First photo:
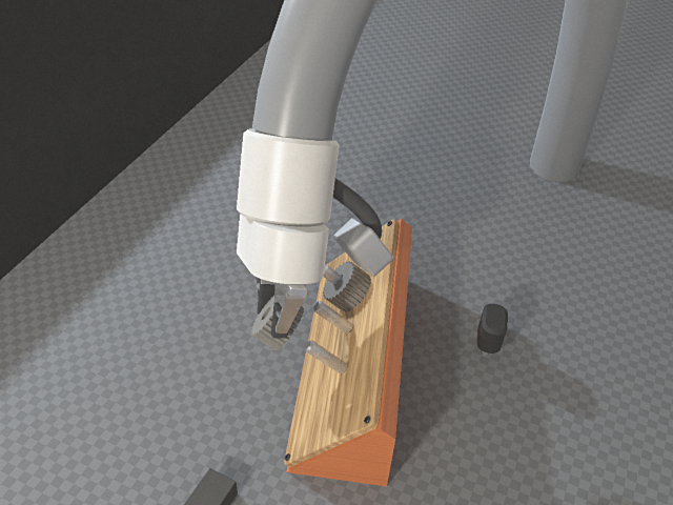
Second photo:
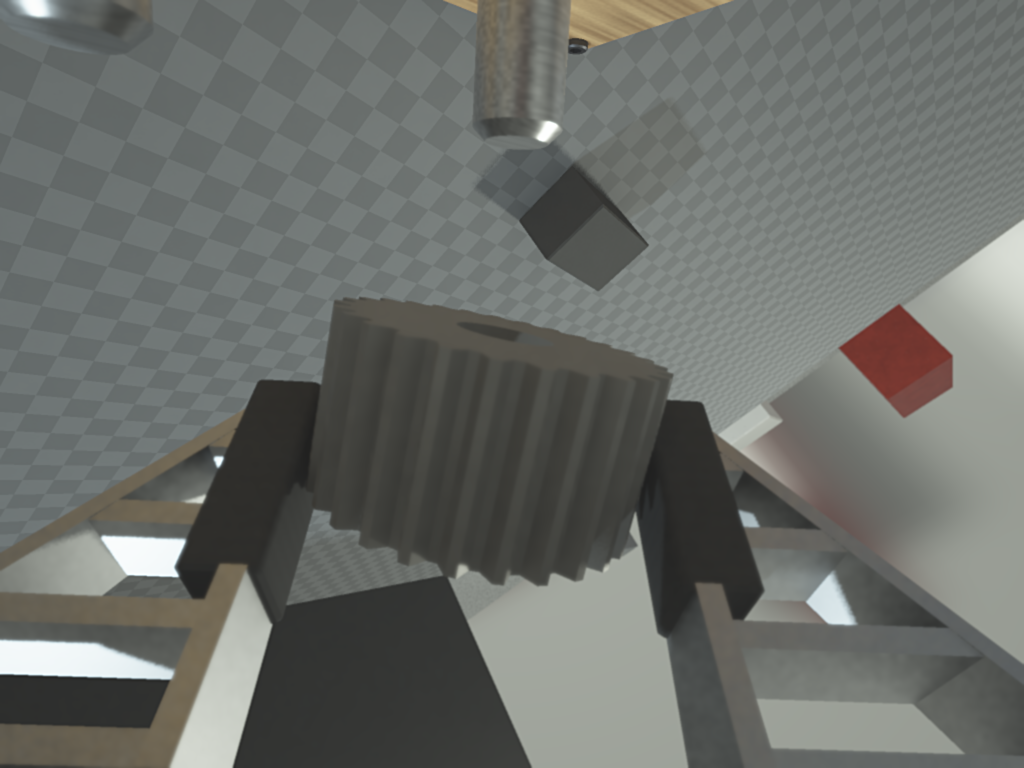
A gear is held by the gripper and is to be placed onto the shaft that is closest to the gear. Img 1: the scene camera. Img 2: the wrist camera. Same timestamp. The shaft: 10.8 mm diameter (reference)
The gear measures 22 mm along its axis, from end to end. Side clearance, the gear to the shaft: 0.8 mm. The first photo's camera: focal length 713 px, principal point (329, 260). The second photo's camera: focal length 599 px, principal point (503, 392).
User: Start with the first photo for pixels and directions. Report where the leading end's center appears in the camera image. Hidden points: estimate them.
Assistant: (288, 328)
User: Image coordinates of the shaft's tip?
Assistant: (307, 344)
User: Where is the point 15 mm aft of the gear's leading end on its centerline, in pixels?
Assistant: (273, 318)
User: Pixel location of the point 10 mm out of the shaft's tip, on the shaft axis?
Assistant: (298, 338)
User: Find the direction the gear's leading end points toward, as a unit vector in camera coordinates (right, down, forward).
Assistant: [0.79, 0.56, 0.26]
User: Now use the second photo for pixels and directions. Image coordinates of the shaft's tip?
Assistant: (516, 143)
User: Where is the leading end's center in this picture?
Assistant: (505, 333)
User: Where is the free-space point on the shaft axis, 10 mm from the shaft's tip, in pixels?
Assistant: (511, 228)
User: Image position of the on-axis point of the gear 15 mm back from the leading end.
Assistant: (481, 446)
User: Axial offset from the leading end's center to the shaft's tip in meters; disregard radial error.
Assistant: 0.023 m
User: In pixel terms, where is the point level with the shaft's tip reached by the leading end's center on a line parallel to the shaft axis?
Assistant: (516, 138)
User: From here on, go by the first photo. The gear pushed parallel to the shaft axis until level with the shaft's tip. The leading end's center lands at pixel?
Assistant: (309, 342)
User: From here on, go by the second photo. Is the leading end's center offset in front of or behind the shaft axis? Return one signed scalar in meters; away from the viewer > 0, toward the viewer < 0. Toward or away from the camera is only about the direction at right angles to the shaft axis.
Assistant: -0.002
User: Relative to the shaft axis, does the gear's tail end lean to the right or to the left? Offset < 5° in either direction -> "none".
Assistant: left
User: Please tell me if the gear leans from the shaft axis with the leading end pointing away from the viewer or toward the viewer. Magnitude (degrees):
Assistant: toward, 1°
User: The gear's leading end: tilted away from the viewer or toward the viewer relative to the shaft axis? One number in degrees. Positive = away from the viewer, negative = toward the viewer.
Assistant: -1
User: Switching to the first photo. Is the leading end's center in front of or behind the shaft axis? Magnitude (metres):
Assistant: 0.000 m
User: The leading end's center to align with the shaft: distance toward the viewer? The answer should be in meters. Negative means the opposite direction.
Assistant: 0.000
